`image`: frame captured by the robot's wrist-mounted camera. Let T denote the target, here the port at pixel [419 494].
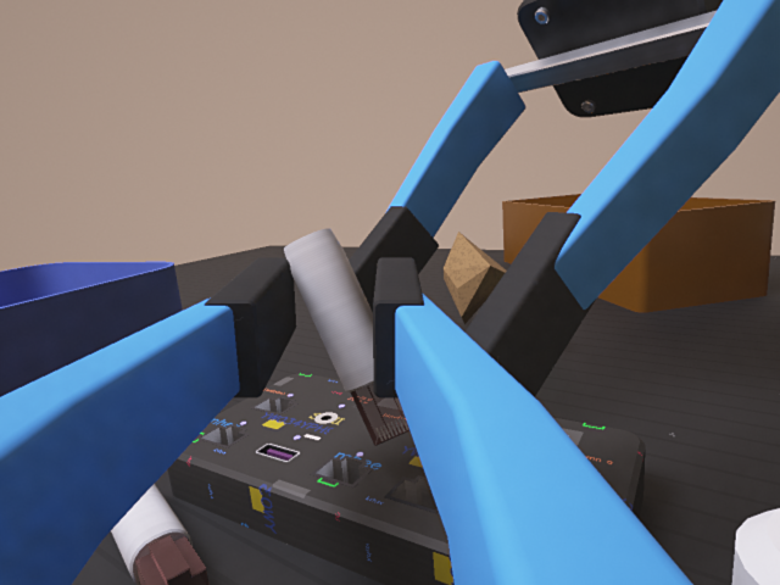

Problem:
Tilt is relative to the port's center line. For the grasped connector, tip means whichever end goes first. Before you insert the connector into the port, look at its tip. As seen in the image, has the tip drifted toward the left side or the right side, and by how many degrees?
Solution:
The right side, 20 degrees
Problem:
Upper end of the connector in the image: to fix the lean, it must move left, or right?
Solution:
right
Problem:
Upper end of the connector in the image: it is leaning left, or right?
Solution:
left
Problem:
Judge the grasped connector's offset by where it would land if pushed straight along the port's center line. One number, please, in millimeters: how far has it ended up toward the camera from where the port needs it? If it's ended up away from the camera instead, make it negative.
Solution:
-7.5 mm
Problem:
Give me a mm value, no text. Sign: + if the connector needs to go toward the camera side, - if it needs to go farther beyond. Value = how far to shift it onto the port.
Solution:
7.5
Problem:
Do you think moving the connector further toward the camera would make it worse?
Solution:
No
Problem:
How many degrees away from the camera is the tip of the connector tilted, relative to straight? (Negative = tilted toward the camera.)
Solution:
-13°
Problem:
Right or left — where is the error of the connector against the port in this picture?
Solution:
Left
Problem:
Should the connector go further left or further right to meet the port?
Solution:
right
